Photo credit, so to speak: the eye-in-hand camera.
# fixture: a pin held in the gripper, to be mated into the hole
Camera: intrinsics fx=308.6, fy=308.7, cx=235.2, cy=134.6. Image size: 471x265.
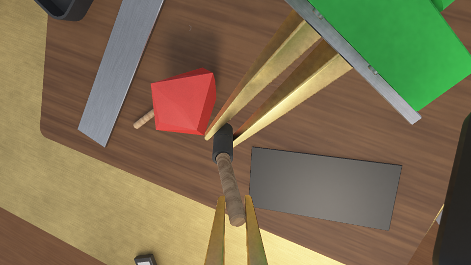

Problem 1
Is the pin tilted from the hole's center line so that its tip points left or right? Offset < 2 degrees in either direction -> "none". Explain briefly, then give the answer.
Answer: Tip at (222, 157)
30 mm back along its center line: (233, 201)
If it were straight, that would be at (221, 206)
The difference has a component of 12.2 px right
At about 2.46 px/mm, that's 12.2 / 2.46 = 5.0 mm
Its rear end leans asin(5.0 / 30) = 10° that way, so its tip points left
Final answer: Left
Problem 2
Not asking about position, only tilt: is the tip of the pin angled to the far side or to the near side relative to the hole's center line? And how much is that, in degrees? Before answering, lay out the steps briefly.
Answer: If it were straight, the pin would be seen about 42° from end-on
It's seen about 38° from end-on
Its rear end leans 42 - 38 = 4° to the near side, so its tip points to the far side
Final answer: 4 degrees to the far side
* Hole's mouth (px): (222, 158)
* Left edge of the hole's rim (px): (215, 158)
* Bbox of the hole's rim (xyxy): [215, 153, 230, 164]
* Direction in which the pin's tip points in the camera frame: [-0.18, -0.54, 0.82]
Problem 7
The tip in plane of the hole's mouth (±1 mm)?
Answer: Yes
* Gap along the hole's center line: 0.6 mm
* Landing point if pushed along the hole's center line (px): (222, 156)
